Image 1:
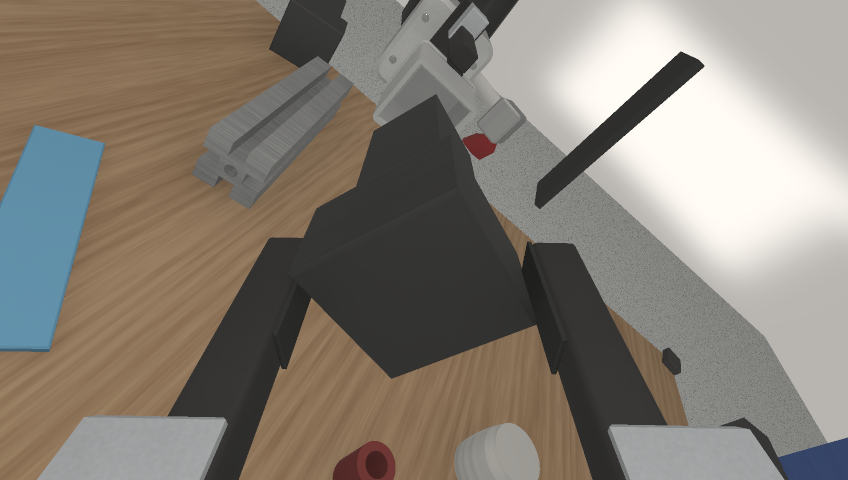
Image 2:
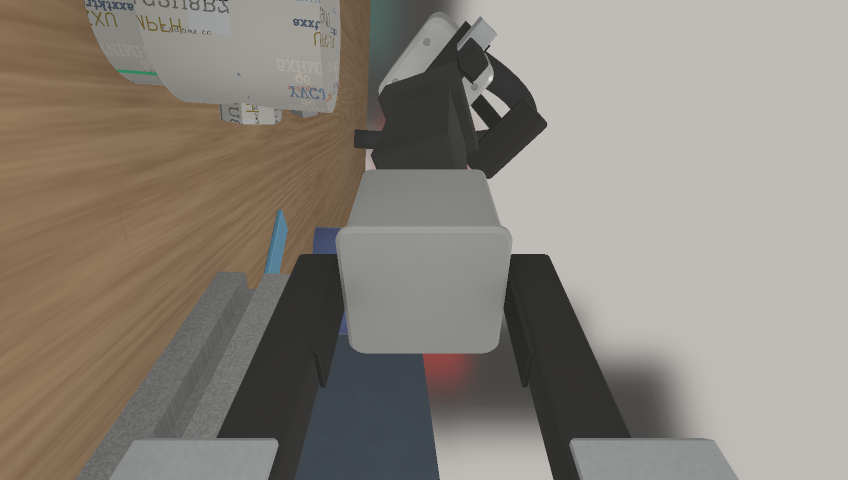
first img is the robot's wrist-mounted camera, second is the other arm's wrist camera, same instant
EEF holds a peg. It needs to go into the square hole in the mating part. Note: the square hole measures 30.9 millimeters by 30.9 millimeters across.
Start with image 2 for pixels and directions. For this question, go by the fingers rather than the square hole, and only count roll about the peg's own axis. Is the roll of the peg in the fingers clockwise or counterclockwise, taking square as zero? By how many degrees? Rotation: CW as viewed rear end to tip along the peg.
counterclockwise, 31°
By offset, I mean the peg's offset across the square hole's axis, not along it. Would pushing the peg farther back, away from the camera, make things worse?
No
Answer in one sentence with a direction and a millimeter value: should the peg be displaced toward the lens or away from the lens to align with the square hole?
It should be displaced 1.8 mm away from the lens.
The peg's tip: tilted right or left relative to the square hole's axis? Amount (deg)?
left, 3°
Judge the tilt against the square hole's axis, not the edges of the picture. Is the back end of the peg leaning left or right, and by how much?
Right, 3°
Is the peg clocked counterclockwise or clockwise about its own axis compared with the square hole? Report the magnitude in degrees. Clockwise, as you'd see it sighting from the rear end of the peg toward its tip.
clockwise, 18°
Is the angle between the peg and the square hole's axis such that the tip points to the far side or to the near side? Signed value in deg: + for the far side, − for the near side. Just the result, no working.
0
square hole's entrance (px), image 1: (424, 114)
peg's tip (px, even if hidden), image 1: (422, 142)
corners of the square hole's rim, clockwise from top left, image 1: (421, 67), (469, 112), (427, 156), (379, 117)
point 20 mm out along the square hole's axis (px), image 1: (422, 130)
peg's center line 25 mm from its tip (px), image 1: (422, 166)
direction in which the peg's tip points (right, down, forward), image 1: [0.01, -0.56, 0.83]
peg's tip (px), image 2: (421, 181)
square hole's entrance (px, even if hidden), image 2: (424, 223)
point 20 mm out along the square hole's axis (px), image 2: (424, 195)
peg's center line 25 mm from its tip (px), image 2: (425, 157)
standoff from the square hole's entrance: 2.83 cm
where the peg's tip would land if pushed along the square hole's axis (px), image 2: (421, 218)
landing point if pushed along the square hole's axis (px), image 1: (425, 118)
